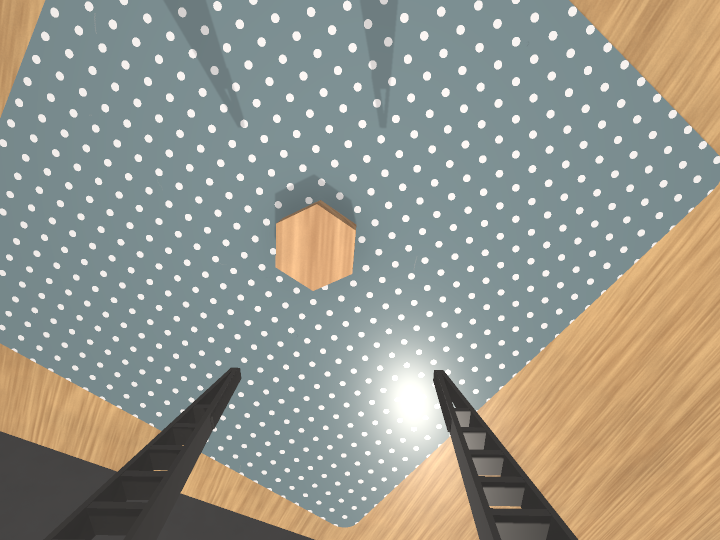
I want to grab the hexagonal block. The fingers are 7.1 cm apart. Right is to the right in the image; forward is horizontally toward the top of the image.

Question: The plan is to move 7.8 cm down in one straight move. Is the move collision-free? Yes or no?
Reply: Yes
